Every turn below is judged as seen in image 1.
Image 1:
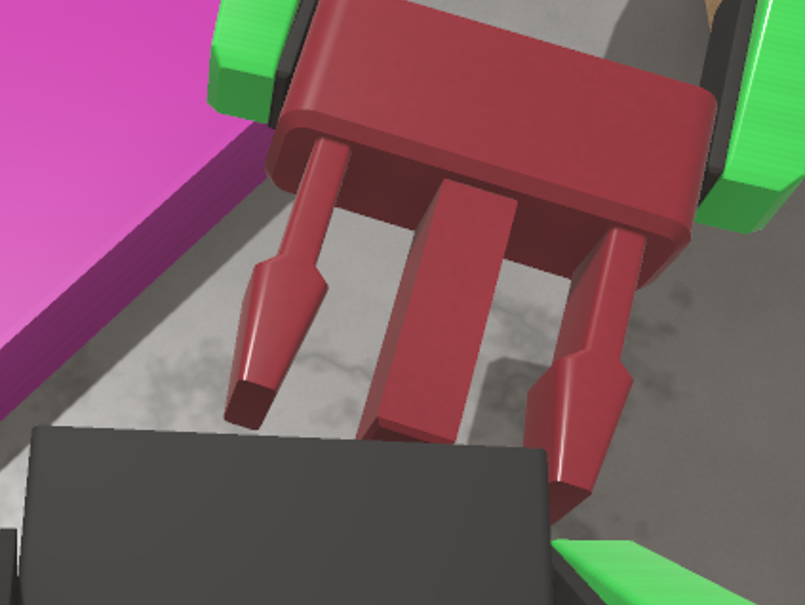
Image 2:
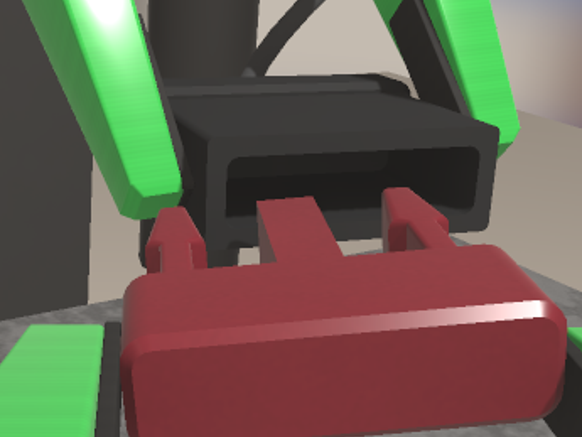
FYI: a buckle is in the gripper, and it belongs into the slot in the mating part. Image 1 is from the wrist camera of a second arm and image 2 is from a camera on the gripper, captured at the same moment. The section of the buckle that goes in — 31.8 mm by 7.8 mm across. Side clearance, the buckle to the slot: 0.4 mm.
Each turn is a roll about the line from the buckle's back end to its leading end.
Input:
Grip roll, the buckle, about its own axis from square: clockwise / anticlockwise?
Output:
clockwise
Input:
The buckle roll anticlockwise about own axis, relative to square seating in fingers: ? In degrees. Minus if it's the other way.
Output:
-6
